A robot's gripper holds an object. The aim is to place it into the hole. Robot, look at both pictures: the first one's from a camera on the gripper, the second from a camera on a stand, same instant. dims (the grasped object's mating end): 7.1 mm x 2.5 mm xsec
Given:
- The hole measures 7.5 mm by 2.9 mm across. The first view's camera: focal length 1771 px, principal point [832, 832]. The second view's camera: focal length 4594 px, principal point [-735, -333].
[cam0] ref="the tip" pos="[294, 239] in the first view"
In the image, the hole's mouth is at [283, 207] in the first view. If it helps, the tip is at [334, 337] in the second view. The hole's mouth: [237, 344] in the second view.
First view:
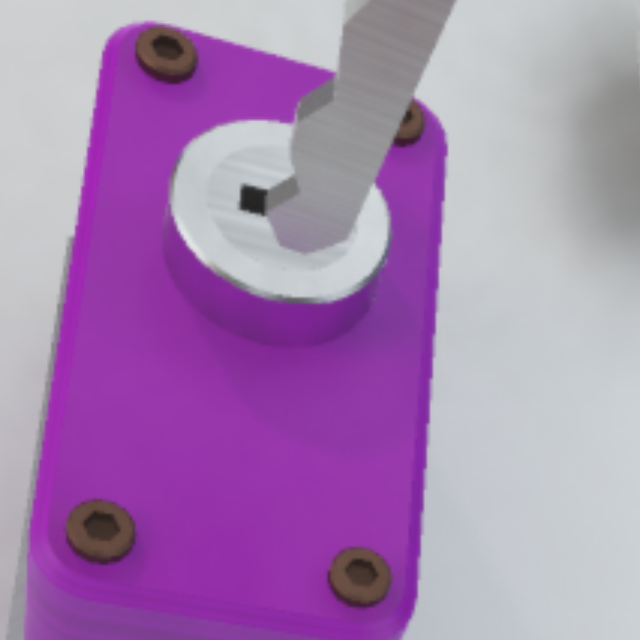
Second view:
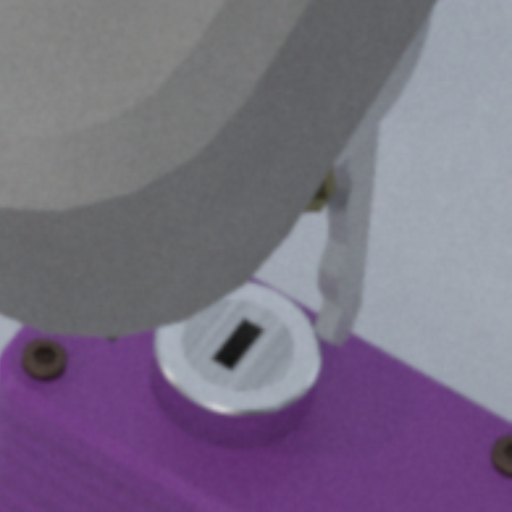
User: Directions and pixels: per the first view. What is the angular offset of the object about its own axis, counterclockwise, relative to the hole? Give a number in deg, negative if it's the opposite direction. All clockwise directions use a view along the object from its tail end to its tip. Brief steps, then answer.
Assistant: Across its tip, its midline runs from [280, 235] to [307, 243]
Matched to the hole, that would run from [280, 235] to [307, 243]
So it's rolled about 0°
=> 0
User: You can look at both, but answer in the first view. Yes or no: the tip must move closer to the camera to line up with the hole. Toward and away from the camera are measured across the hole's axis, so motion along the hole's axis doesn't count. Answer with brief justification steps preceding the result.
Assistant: The first view: tip at [294, 239], hole at [283, 207]
The second view: tip at [334, 337], hole at [237, 344]
Let g be the gap along the axis, d the offset away from the first view's camera, and s the offset to the right in the first view
s ≈ 1.4 mm
In the first view it looks -2.1 mm out along the axis: 0.62 g + 0.79 d - 0.01 s = -2.1
In the second view it looks 10.5 mm across the axis (right is positive): -0.87 d + 0.49 s = 10.5
Solving: g = 11.0 mm, d = -11.3 mm
=> no
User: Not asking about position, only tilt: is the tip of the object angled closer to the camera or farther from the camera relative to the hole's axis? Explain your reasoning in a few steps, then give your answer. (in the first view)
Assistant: If it were straight, the object would be seen about 37° from end-on
It's seen about 45° from end-on
Its tail end leans 45 - 37 = 8° farther from the camera, so its tip points closer to the camera
=> closer
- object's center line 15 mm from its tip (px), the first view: [349, 107]
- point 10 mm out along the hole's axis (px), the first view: [301, 134]
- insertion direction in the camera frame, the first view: [-0.41, 0.32, 0.85]
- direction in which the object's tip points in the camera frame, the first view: [-0.51, 0.41, 0.76]
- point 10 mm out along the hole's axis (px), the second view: [246, 294]
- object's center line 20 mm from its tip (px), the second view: [346, 210]
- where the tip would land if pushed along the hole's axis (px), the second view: [324, 392]
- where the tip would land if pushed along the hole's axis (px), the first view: [275, 315]
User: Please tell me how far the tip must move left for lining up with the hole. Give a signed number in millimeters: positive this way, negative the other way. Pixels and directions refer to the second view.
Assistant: +10.6
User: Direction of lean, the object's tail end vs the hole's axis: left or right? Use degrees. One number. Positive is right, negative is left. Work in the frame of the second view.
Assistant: -4
